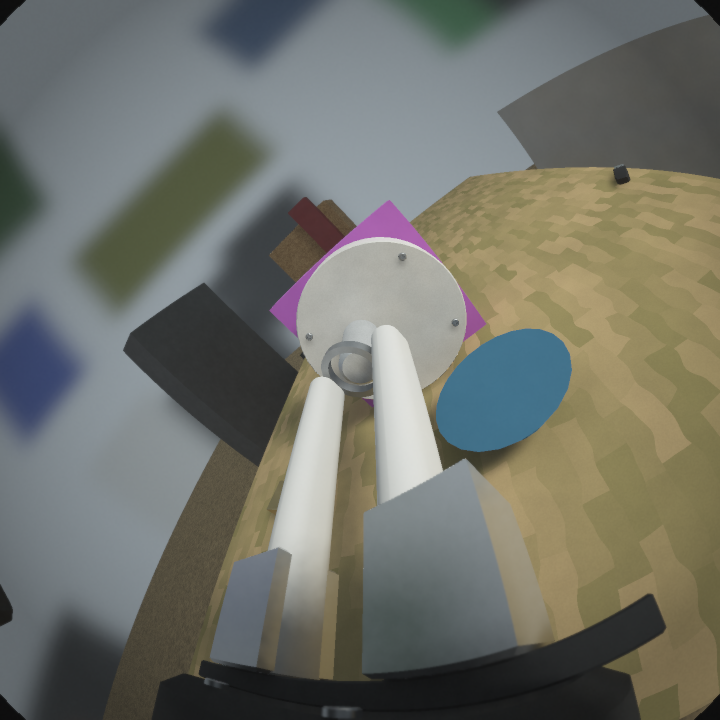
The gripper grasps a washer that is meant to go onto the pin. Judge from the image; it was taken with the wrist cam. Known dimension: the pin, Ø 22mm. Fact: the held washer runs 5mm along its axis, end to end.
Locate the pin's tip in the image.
[360, 367]
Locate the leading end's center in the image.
[355, 367]
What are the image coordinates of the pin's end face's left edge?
[342, 367]
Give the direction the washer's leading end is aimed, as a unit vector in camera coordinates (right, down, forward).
[0.23, -0.62, 0.75]
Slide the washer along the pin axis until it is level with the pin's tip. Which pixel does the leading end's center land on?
[355, 362]
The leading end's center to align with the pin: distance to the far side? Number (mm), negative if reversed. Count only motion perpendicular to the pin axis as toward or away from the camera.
+2.7
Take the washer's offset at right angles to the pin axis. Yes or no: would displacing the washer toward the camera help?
No
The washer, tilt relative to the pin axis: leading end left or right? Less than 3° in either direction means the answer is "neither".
right
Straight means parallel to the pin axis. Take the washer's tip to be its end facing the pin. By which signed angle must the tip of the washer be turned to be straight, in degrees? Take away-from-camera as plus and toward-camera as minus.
+11.8°
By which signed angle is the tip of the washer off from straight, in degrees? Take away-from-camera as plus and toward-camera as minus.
-11.8°
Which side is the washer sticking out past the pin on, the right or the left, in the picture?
left
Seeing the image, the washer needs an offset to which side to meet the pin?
The right
